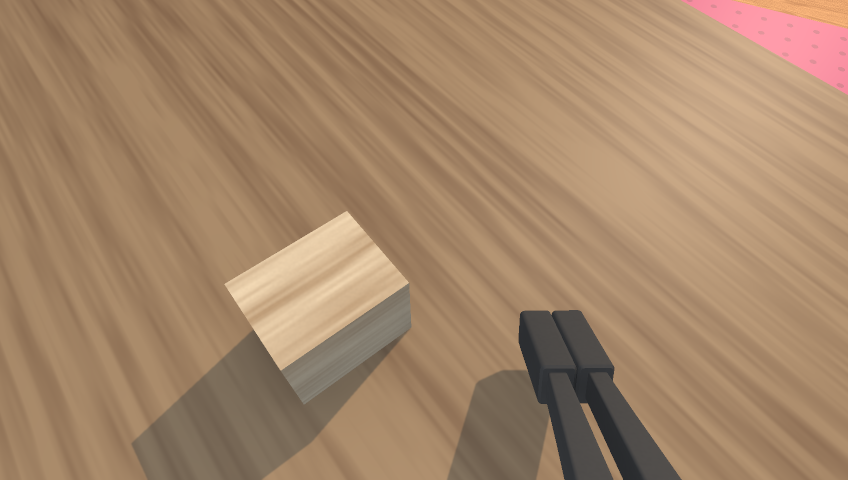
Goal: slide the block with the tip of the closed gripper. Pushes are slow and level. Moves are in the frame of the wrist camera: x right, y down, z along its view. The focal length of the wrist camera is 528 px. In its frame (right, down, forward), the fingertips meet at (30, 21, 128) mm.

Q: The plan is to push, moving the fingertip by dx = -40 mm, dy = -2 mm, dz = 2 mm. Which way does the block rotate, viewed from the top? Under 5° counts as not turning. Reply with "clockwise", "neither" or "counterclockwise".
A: neither

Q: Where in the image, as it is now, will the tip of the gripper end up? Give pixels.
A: (386, 316)

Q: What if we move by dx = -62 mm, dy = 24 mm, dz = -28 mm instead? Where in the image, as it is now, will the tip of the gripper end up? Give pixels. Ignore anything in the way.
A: (258, 478)

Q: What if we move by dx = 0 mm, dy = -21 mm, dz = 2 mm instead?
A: (547, 240)

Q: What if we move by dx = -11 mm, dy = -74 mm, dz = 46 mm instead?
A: (482, 79)
